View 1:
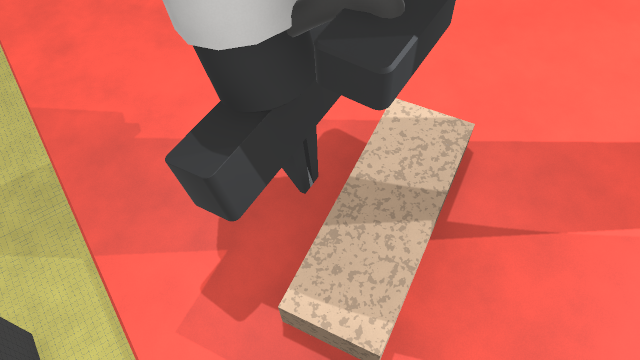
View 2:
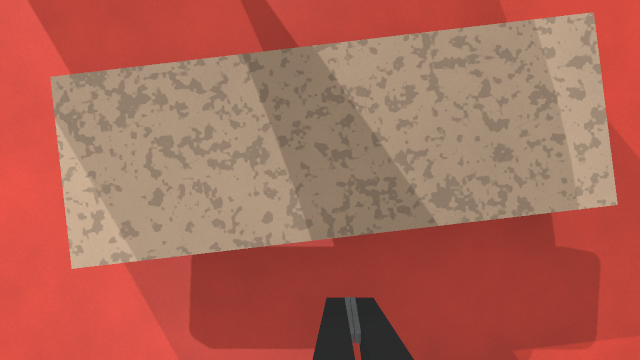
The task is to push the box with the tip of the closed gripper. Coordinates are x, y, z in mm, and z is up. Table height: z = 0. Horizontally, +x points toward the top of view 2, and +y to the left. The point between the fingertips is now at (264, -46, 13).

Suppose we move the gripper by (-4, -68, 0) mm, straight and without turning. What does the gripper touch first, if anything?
Nothing

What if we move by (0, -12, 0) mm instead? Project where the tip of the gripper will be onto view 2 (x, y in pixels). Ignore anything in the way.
(383, 301)
